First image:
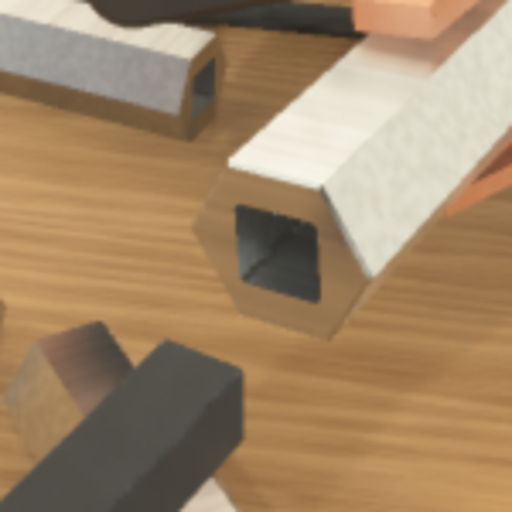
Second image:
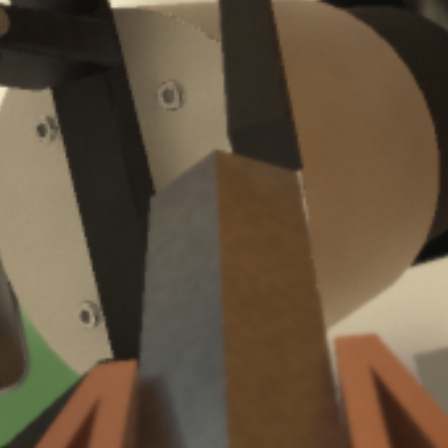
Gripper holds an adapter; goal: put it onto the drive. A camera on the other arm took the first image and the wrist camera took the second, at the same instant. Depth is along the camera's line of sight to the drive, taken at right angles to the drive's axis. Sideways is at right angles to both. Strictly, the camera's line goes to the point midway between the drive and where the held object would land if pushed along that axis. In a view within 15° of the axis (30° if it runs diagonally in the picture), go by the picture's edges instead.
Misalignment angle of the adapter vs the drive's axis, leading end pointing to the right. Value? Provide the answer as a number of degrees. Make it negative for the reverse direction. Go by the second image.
0.0
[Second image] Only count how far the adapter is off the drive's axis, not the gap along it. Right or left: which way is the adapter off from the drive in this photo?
It's off to the left.
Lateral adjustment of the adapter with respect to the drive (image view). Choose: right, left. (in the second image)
Right
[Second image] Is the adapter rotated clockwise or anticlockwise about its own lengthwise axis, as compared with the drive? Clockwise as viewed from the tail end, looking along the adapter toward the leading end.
Clockwise
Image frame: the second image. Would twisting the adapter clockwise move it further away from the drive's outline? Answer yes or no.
Yes
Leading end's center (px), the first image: (277, 253)
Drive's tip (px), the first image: (202, 391)
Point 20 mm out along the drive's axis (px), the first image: (345, 240)
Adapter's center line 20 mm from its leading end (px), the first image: (405, 125)
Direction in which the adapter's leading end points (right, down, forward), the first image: [-0.48, 0.38, -0.79]
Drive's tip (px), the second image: (265, 150)
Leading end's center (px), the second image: (231, 218)
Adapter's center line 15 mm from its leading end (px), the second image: (238, 333)
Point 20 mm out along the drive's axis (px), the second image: (281, 278)
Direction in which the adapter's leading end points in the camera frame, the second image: [-0.02, -0.43, 0.90]
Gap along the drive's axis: 11.5 mm
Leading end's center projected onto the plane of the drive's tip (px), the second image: (227, 151)
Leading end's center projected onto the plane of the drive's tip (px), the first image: (189, 341)
